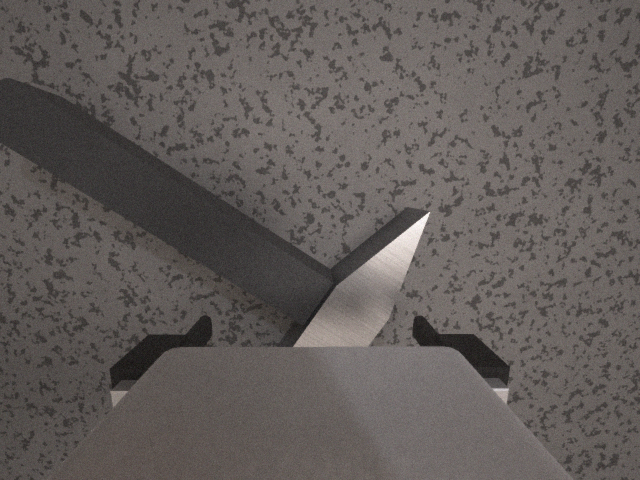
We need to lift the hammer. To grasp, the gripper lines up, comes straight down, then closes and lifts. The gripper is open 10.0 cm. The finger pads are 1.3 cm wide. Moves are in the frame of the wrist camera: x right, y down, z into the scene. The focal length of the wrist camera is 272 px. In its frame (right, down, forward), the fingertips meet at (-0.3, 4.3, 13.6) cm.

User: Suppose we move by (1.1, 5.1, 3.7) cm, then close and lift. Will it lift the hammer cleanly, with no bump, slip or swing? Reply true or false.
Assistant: false
